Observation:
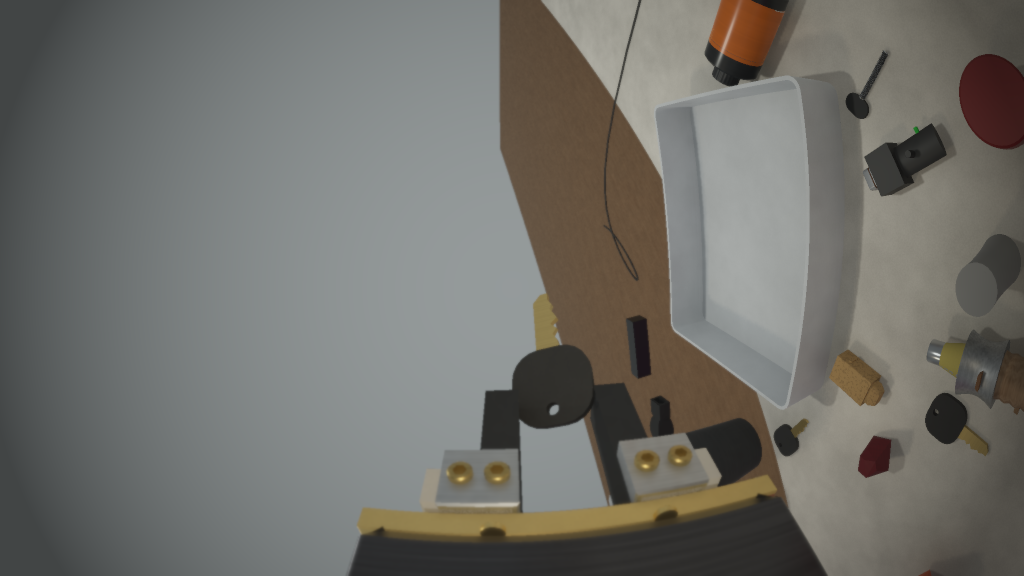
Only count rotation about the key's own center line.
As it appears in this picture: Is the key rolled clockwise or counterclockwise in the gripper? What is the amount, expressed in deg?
Counterclockwise, 22°

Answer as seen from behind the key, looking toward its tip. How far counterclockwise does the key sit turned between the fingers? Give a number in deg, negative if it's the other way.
22

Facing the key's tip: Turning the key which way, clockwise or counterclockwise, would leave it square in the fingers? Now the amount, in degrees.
Counterclockwise, 22°

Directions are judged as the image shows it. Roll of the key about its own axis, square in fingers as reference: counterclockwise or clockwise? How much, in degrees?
Counterclockwise, 22°
